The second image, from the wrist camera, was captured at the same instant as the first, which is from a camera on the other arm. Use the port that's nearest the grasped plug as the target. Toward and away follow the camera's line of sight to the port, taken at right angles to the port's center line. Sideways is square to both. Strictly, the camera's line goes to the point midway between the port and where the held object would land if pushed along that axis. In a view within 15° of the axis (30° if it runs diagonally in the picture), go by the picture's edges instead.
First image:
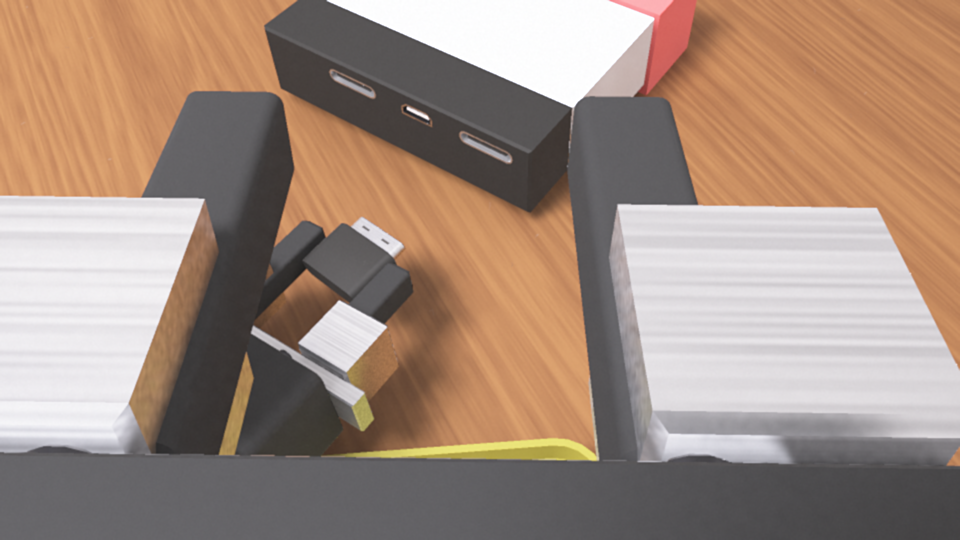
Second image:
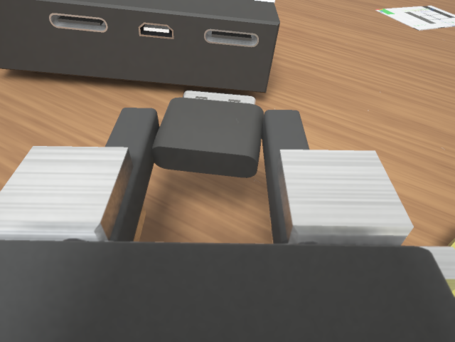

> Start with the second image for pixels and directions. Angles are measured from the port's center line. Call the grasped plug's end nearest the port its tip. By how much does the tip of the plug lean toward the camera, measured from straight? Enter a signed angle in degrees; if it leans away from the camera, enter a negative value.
8°

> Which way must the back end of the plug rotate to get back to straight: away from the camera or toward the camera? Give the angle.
Toward the camera, 8°

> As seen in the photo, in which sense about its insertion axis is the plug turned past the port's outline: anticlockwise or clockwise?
anticlockwise

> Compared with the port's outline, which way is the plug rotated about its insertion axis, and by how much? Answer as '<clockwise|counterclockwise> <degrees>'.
counterclockwise 5

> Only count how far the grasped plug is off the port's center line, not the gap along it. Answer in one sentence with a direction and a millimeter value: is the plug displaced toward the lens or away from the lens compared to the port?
It is displaced 3.6 mm toward the lens.

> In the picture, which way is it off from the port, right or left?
left

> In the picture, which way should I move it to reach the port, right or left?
right

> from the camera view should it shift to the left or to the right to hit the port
to the right

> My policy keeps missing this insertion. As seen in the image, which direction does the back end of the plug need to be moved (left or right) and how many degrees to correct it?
Right, 7 degrees
